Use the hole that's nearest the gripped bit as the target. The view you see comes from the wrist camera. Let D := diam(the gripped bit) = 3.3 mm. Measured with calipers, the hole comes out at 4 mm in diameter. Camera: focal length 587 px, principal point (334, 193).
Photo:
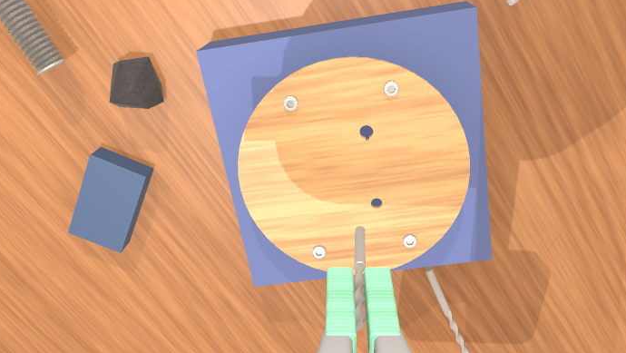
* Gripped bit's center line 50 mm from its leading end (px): (359, 322)
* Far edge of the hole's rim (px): (376, 208)
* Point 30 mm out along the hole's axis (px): (378, 243)
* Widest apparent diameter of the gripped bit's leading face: 10 px
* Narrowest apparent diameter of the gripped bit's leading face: 9 px
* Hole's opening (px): (376, 203)
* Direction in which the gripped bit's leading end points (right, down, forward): [0.04, -0.40, 0.92]
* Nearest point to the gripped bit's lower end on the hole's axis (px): (378, 231)
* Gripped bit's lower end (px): (360, 230)
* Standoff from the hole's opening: 22 mm
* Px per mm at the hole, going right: 2.8
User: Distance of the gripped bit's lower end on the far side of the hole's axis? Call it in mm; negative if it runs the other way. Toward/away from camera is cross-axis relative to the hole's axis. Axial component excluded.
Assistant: -1
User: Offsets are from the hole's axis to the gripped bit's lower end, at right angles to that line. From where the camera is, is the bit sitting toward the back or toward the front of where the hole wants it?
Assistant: front
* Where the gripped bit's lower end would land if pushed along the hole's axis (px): (360, 202)
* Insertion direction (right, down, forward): [0.04, -0.40, 0.92]
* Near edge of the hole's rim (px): (376, 198)
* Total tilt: 0.0°
